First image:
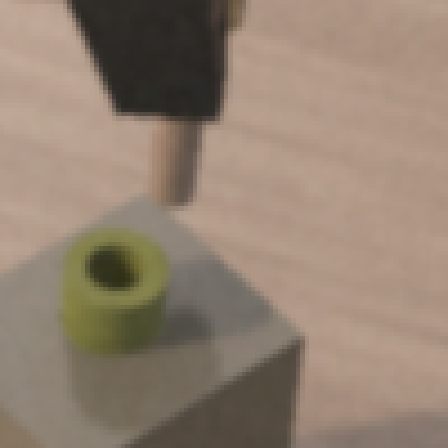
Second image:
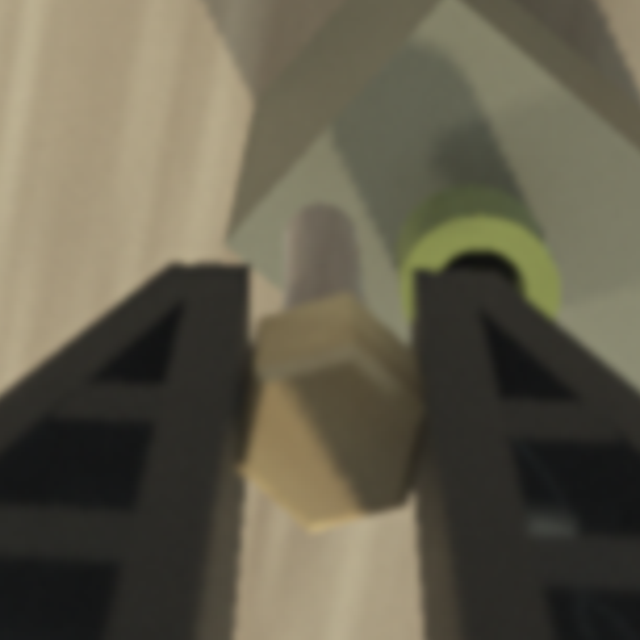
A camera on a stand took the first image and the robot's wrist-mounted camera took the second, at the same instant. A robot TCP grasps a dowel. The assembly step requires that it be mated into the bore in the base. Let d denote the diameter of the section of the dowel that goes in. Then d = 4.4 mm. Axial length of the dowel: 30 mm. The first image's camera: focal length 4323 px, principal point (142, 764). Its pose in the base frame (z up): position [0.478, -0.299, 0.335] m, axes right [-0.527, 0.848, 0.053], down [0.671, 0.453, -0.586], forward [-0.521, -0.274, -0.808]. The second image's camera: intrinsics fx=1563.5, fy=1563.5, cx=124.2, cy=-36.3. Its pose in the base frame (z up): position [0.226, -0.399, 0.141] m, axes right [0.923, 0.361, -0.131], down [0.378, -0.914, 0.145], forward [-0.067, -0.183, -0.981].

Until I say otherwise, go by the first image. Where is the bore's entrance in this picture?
(115, 267)
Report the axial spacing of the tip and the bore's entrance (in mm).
0.2 mm
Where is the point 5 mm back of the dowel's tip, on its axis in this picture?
(175, 157)
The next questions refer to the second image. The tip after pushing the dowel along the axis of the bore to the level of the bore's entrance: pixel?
(320, 234)
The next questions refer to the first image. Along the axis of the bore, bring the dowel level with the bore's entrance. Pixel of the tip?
(170, 196)
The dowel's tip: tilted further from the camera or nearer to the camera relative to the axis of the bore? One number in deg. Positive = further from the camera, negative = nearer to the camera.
+1
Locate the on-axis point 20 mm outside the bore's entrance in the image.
(126, 109)
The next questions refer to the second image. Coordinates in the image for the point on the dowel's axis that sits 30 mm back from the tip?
(331, 439)
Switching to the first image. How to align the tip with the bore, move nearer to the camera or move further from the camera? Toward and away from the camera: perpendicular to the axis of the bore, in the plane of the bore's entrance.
Nearer
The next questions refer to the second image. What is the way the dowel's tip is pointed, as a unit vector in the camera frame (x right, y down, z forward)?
[0.11, -0.12, 0.99]
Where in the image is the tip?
(320, 235)
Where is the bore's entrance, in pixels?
(480, 292)
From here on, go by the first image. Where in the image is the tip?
(170, 194)
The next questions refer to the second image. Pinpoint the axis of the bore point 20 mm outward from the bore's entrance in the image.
(517, 435)
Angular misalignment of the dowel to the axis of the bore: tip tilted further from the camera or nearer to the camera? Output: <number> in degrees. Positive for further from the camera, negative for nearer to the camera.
+1
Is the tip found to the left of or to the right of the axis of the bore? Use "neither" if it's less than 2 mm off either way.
Left
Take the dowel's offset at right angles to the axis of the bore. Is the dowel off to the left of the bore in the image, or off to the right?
It's off to the left.
